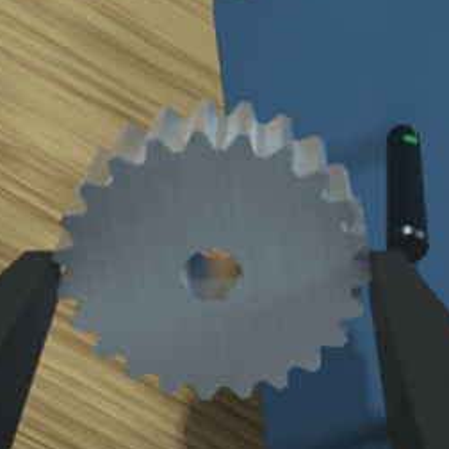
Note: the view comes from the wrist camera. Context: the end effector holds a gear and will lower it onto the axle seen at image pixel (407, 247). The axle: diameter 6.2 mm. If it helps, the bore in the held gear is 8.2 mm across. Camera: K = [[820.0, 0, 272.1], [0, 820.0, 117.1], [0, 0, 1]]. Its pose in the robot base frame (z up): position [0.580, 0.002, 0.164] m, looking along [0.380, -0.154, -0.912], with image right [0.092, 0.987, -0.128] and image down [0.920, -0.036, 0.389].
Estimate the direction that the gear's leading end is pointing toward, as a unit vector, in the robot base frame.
[-0.01, -0.13, -0.99]
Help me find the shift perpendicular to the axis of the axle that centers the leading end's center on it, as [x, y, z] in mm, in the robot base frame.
[4.4, 27.2, 0.0]
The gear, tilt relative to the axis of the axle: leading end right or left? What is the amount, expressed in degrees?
Left, 7°
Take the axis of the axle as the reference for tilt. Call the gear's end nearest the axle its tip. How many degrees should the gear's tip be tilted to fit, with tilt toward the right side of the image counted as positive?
7°
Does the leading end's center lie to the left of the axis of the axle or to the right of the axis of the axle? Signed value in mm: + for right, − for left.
-28
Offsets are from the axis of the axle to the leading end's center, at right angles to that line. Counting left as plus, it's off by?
28 mm
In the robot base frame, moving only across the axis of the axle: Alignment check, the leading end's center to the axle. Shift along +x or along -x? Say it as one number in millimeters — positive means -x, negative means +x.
-4
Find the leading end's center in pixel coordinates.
(217, 234)
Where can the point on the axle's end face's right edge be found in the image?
(424, 250)
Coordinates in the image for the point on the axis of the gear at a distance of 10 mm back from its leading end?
(212, 273)
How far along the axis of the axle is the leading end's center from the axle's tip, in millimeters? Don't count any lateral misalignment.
3 mm
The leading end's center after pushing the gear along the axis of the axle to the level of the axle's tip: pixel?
(220, 224)
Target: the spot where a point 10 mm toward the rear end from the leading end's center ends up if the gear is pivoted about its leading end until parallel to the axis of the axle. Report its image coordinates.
(203, 273)
